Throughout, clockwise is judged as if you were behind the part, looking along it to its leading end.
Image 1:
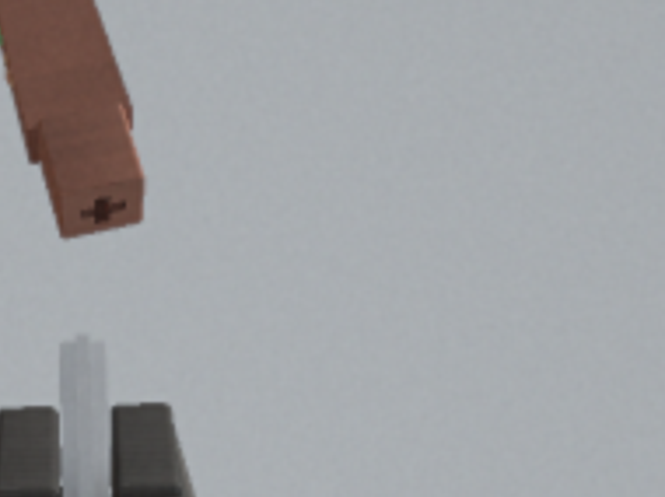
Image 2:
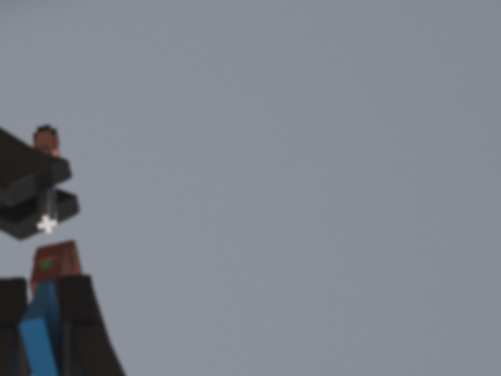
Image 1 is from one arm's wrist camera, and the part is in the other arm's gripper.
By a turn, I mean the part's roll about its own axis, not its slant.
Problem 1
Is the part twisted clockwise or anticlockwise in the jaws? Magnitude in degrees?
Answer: 11° anticlockwise
